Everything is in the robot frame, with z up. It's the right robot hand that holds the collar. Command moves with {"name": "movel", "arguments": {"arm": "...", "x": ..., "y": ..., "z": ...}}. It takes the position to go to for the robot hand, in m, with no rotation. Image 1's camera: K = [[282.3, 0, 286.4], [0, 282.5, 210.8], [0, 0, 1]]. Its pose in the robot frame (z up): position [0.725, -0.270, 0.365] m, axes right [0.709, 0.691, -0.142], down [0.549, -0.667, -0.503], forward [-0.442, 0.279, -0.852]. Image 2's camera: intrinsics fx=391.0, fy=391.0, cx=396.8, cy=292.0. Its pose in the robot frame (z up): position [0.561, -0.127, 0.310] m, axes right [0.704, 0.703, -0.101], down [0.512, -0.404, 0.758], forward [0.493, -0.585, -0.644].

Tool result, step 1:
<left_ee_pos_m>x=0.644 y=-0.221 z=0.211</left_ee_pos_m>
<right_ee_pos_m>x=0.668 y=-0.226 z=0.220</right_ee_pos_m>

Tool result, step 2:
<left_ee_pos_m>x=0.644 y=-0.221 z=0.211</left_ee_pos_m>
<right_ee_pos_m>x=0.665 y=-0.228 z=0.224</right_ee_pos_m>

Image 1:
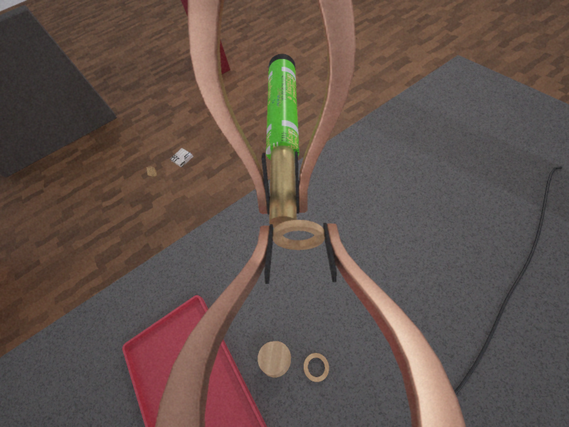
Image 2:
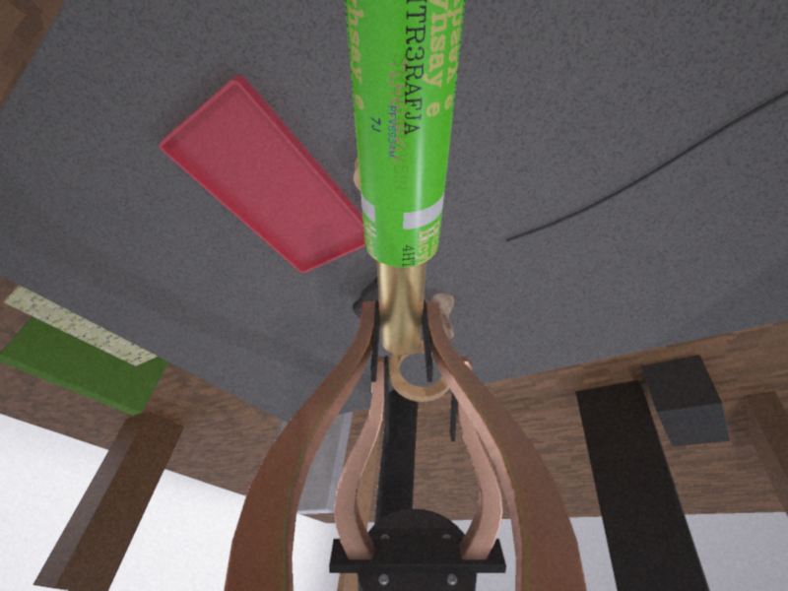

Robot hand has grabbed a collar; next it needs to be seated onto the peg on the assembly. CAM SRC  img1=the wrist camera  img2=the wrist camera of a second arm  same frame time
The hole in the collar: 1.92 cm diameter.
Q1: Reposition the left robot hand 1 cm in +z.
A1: {"name": "movel", "arguments": {"arm": "left", "x": 0.644, "y": -0.221, "z": 0.221}}
